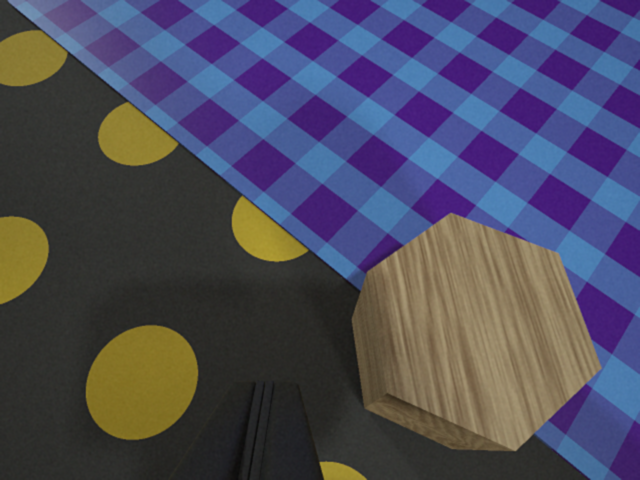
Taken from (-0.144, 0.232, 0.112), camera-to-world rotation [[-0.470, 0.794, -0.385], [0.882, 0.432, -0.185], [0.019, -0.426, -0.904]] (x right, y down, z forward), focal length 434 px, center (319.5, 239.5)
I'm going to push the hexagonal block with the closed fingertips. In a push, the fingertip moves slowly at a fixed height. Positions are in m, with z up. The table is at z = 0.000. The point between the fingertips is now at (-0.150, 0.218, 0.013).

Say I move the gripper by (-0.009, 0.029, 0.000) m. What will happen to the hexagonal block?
It slides, and turns counterclockwise by about 25° (seen from above).

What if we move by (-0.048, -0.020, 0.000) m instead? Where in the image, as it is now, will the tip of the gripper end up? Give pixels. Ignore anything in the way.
(292, 183)
